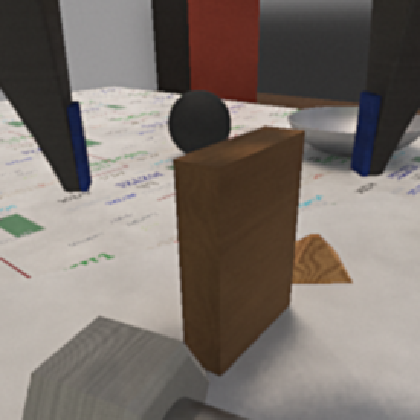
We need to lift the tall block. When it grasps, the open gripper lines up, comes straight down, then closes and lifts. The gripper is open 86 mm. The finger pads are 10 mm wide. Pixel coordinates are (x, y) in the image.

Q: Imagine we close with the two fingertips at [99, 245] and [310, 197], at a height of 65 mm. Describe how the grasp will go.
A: It slips out as the fingers close.
